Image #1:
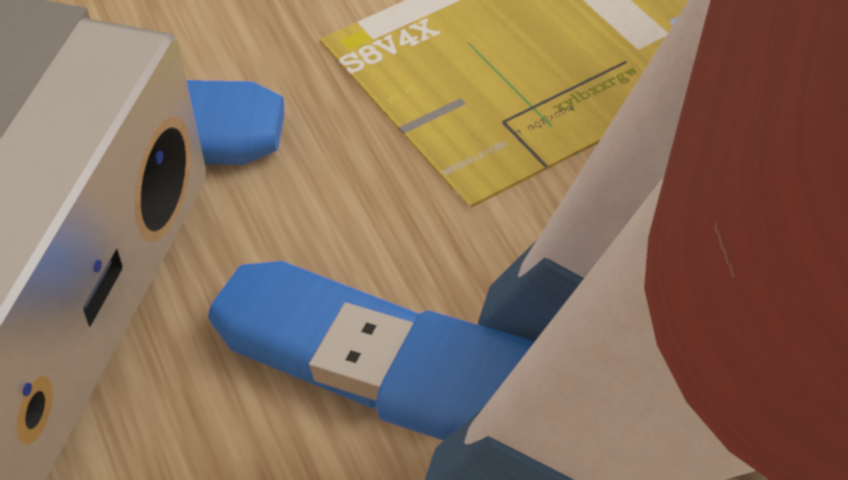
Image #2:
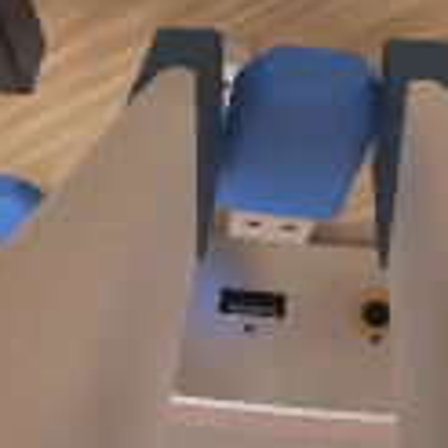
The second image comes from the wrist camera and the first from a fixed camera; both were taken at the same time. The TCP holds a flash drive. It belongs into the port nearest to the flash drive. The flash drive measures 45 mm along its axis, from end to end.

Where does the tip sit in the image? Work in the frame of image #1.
[328, 340]

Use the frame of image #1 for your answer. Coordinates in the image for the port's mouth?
[103, 287]

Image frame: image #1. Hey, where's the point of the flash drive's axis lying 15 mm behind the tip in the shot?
[420, 369]

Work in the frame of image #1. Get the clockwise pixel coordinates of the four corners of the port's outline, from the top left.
[117, 246], [123, 267], [89, 329], [82, 308]

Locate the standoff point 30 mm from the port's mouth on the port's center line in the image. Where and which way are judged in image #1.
[282, 328]

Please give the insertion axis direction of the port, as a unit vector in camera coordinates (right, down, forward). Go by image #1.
[-0.96, -0.20, 0.21]

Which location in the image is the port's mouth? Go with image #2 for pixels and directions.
[252, 303]

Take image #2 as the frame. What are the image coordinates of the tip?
[268, 227]

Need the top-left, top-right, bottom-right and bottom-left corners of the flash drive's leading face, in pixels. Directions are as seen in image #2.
[230, 209], [307, 218], [305, 244], [228, 236]

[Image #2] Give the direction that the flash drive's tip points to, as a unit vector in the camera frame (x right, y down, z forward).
[-0.12, 0.56, 0.82]

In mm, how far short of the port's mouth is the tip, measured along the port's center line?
39.0 mm

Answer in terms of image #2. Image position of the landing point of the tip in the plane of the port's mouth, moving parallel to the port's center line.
[267, 324]

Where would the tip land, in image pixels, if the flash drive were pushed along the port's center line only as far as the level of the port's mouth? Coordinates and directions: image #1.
[89, 286]

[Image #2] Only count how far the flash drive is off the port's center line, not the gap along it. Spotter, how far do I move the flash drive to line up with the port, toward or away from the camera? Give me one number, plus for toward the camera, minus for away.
-4.6 mm

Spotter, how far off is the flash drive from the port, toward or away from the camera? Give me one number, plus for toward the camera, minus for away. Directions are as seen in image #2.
+4.6 mm

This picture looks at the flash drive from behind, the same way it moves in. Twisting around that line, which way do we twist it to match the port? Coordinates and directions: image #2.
Clockwise.

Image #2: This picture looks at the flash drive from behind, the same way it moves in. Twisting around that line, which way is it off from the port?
Counterclockwise.

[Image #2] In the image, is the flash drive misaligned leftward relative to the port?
No

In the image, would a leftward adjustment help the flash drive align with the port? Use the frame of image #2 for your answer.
Yes

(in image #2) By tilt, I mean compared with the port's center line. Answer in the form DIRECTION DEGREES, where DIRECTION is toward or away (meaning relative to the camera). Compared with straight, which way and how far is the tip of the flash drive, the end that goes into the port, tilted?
away 4.7

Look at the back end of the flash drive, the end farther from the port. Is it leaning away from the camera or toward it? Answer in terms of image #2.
Toward it
